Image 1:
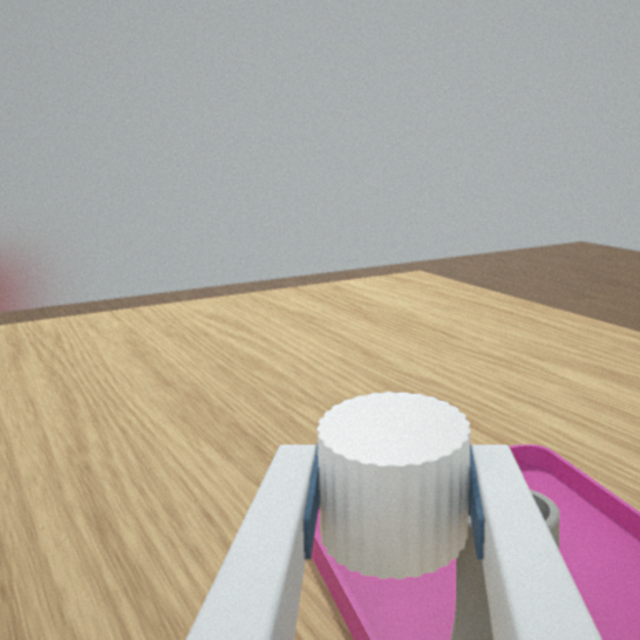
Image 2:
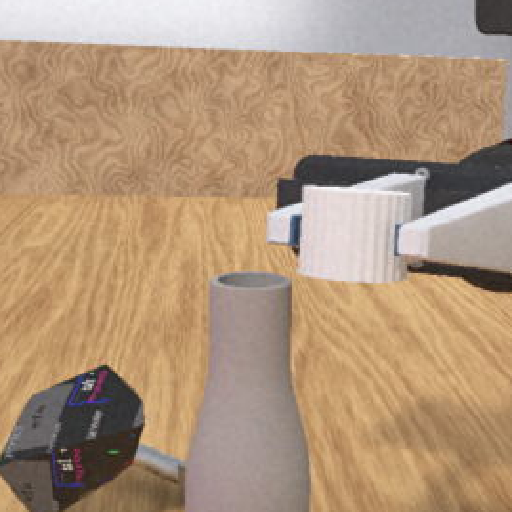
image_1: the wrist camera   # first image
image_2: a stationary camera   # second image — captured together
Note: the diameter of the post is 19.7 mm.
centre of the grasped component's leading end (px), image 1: (394, 530)
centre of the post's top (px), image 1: (507, 508)
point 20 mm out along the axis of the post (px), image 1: (508, 408)
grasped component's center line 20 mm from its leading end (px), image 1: (394, 428)
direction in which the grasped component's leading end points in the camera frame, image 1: [0.00, 0.97, 0.26]
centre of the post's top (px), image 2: (251, 279)
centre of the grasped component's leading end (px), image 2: (352, 275)
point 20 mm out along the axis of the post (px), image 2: (252, 196)
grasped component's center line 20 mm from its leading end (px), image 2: (357, 192)
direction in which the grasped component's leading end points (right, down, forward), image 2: [-0.07, 0.99, 0.09]
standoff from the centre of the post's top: 1.5 mm
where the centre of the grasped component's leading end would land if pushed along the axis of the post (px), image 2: (352, 281)
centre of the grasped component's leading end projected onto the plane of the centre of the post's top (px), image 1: (394, 538)
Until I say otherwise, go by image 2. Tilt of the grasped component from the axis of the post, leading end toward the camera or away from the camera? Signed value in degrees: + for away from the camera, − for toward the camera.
-6
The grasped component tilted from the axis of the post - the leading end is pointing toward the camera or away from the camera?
toward
